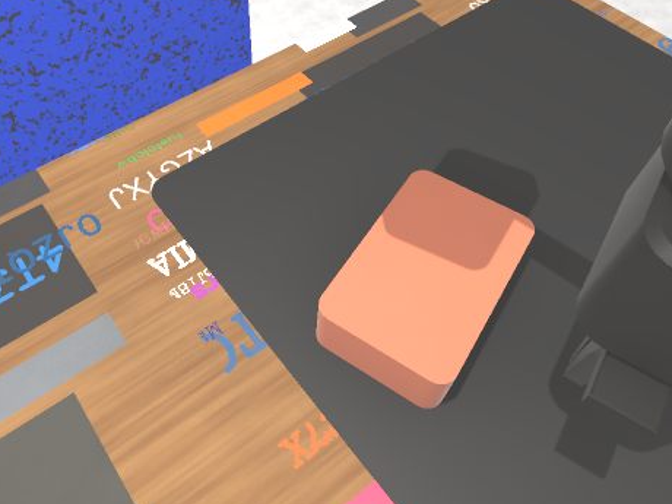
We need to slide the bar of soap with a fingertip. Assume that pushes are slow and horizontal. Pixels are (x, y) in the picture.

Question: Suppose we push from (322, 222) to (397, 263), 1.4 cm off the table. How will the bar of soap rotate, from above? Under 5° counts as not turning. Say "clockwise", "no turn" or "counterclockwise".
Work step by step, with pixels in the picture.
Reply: In the picture, it goes mostly right.
The center of mass is at (425, 280).
The push's line passes through the center of mass.
Pushing right, through the center of mass, slides it with almost no turn.
Answer: no turn
